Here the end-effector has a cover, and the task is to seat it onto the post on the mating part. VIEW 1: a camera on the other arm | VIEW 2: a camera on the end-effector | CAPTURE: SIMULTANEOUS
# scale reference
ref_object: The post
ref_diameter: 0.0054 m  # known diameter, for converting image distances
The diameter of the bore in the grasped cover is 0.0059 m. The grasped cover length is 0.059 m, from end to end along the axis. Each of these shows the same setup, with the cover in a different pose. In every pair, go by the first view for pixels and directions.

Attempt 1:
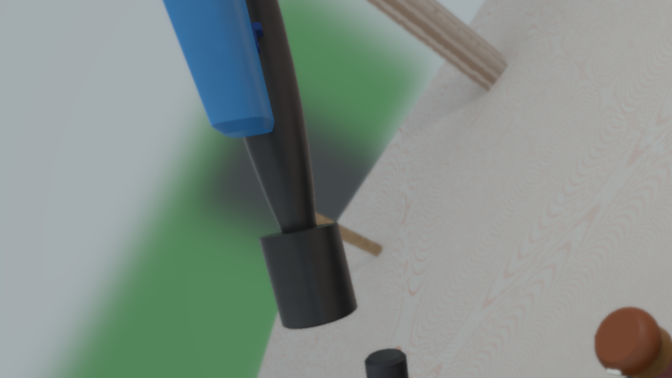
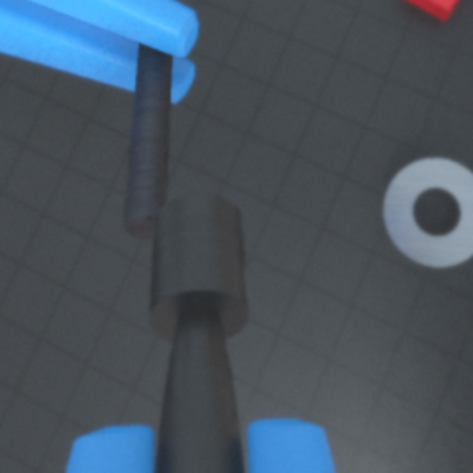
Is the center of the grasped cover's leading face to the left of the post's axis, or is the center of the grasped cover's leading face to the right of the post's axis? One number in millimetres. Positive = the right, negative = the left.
-7.6
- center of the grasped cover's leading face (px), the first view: (321, 316)
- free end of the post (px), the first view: (385, 354)
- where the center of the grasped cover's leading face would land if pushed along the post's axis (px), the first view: (325, 344)

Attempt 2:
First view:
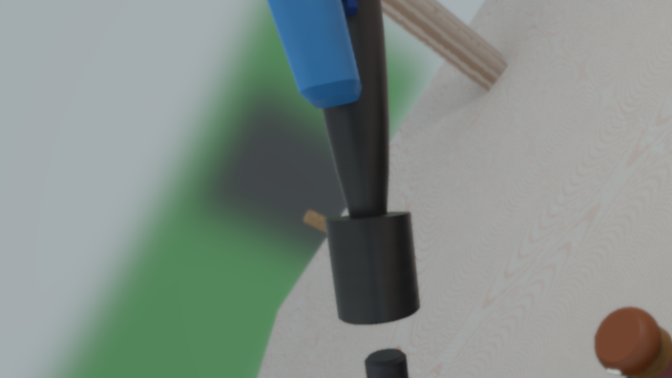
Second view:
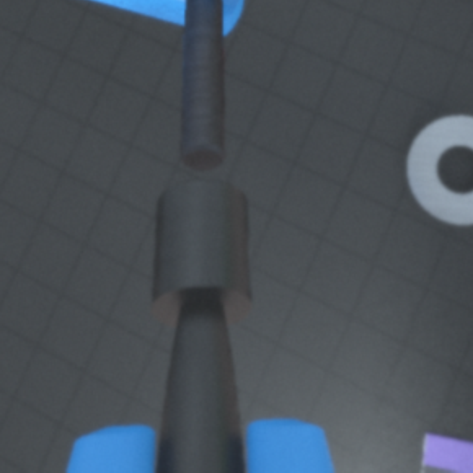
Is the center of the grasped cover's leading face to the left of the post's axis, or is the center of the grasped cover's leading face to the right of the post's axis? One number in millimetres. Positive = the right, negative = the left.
0.0
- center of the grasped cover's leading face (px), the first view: (380, 312)
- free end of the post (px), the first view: (385, 354)
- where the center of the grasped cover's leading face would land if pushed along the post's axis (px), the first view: (385, 354)

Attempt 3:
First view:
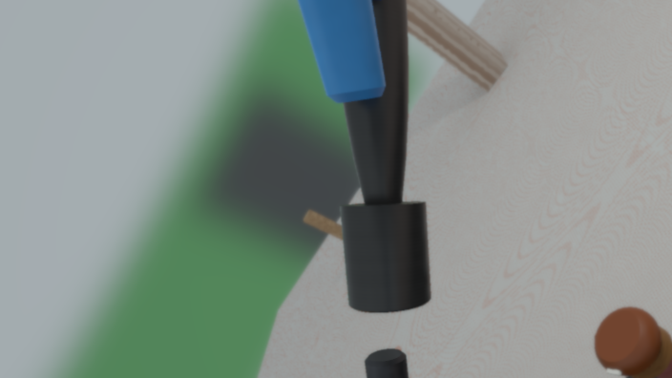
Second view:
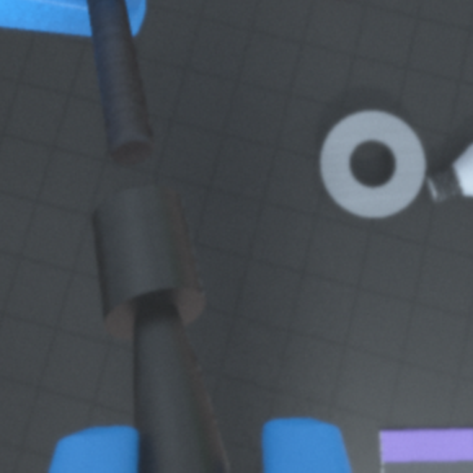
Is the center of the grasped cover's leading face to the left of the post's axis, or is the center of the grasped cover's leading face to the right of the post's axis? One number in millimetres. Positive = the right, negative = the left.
+1.5
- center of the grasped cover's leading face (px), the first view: (390, 302)
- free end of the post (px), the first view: (385, 354)
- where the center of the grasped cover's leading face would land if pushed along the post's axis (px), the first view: (396, 354)

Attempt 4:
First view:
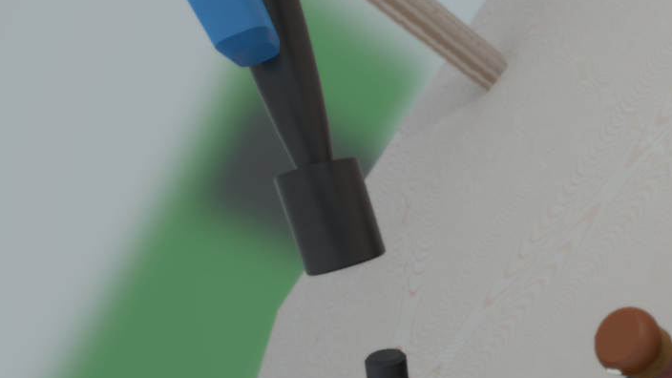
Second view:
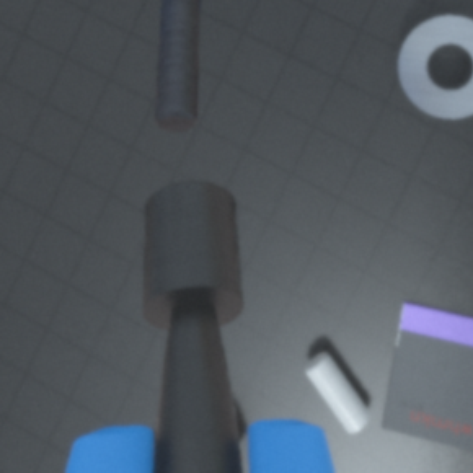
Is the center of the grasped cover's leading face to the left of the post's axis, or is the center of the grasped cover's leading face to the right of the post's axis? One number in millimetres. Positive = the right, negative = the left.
-3.2
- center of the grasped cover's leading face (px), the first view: (347, 264)
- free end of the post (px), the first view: (385, 354)
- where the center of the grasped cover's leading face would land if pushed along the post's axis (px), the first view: (359, 352)
